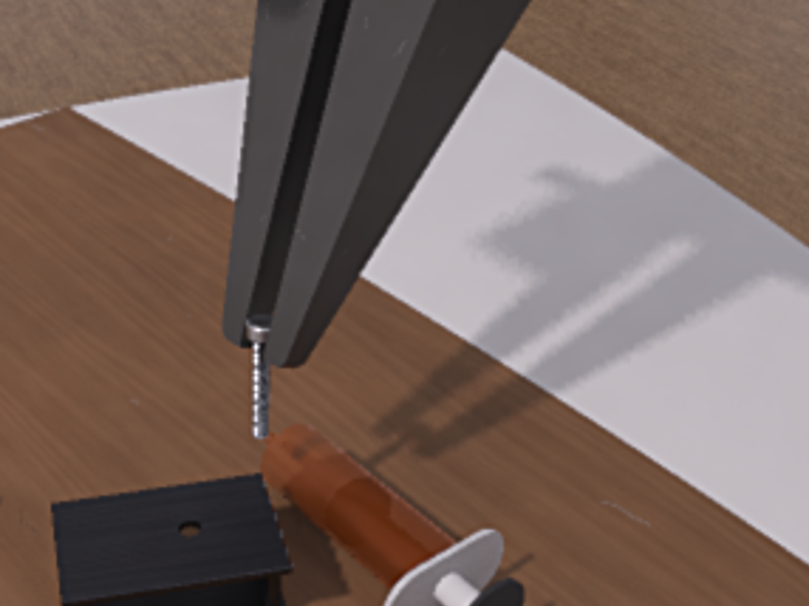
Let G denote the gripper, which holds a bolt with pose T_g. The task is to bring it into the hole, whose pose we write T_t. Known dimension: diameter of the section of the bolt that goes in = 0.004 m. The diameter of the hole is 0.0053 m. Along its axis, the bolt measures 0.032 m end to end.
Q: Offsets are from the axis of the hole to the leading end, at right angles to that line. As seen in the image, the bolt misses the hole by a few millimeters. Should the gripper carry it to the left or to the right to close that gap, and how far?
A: To the left, 17.8 mm
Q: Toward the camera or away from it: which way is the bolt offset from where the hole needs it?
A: Away
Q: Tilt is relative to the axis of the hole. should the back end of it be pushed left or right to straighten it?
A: left
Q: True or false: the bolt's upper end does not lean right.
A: false
